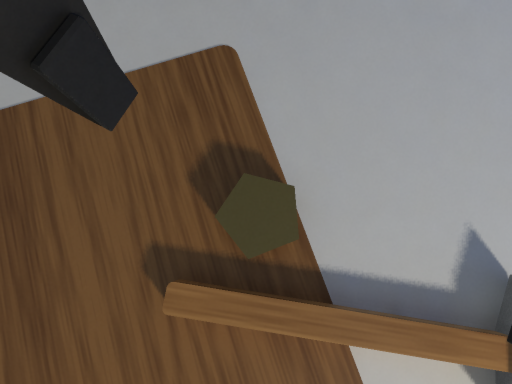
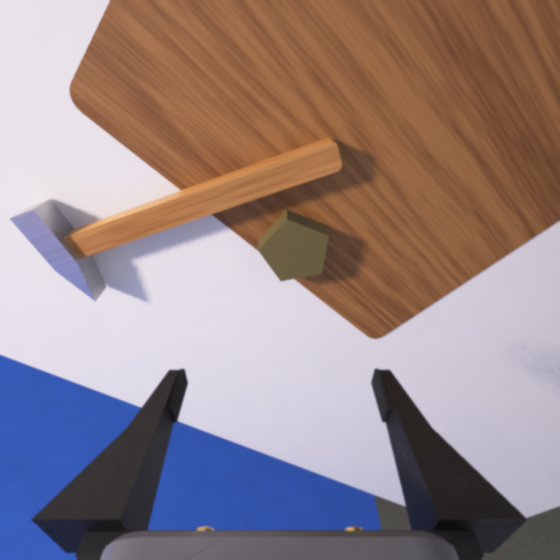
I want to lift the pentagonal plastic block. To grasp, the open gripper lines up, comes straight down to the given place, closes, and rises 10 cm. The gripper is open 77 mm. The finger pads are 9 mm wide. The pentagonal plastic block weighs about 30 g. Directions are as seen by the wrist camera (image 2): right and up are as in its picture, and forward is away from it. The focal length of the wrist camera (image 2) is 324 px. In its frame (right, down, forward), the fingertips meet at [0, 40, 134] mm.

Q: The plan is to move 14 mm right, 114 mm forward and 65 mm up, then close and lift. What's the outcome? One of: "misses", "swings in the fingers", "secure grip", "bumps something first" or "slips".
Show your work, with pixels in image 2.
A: Open fingertips: [247, 246] and [347, 246]
Their height above the table: 8 mm
Way in: clear.
The fingers overlap it by 10 mm from their tips.
Width at the pads: 50 mm
Once gripped, the pads press on it head-on.
Weight: about 30 g
Center of mass: [294, 247], 3 mm horizontally from the middle of where it's gripped
The pads can hold that.
Answer: secure grip
